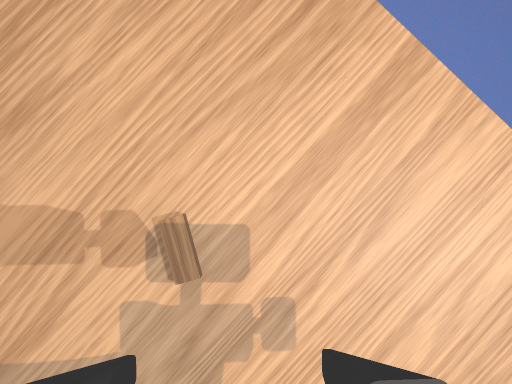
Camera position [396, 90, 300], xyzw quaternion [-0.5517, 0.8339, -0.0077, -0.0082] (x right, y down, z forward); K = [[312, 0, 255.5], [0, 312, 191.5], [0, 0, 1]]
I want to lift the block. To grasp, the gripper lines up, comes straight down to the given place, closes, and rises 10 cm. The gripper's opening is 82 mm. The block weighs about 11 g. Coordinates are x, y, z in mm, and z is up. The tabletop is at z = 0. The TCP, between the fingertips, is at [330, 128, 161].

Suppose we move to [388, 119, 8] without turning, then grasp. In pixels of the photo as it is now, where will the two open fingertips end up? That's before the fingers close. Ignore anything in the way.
[180, 214] and [268, 212]

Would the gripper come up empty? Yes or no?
Yes
